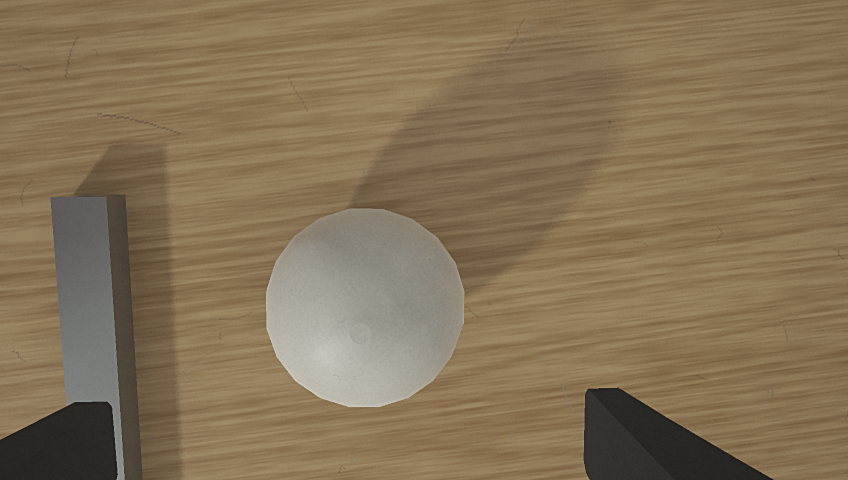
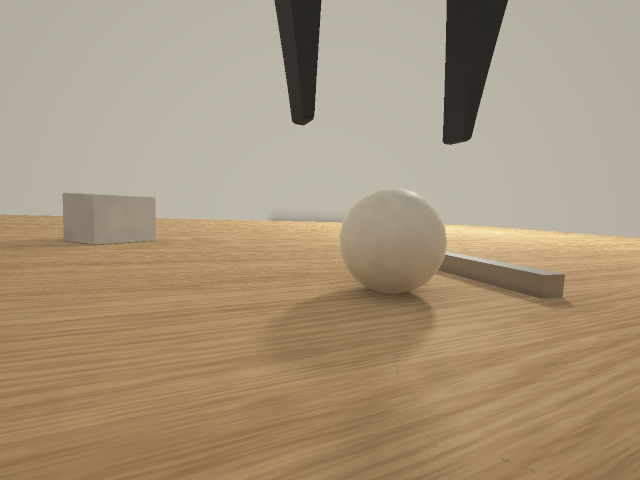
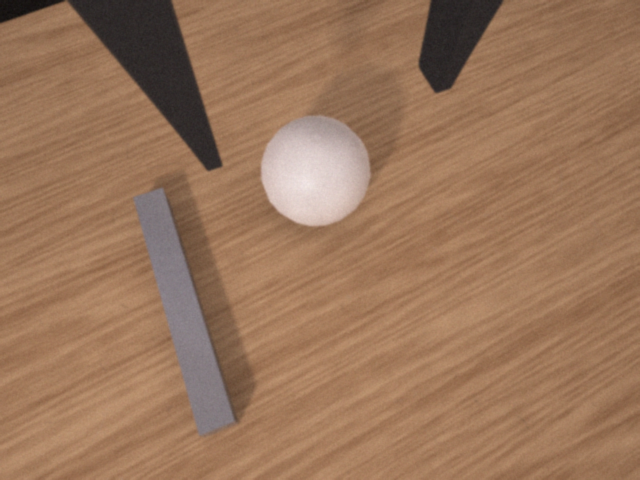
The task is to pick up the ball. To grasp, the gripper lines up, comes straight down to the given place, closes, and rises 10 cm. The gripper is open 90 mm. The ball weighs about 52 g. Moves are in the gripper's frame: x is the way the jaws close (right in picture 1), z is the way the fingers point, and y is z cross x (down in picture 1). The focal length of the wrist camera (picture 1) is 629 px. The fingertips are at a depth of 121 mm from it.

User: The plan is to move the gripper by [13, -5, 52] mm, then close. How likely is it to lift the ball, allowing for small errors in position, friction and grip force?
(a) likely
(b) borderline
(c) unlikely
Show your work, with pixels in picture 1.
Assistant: Open fingertips: [246, 336] and [575, 328]
Their height above the table: 33 mm
Way in: clear.
The fingers overlap it by 22 mm from their tips.
Width at the pads: 52 mm
Once gripped, the pads press on it about 10° from head-on.
Weight: about 52 g
Center of mass: [366, 305], 6 mm horizontally from the middle of where it's gripped
The pads can hold that.
Answer: a

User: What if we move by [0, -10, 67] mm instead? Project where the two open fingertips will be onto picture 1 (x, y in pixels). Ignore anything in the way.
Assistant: [214, 305] and [519, 298]

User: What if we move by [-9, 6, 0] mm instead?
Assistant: [71, 473] and [539, 459]

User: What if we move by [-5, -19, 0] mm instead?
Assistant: [79, 342] and [560, 331]

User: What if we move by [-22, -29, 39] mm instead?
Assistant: [88, 258] and [455, 252]

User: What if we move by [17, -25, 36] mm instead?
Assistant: [246, 274] and [614, 267]

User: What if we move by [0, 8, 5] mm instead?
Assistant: [130, 467] and [575, 453]

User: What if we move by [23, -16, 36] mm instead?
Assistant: [271, 310] and [636, 302]
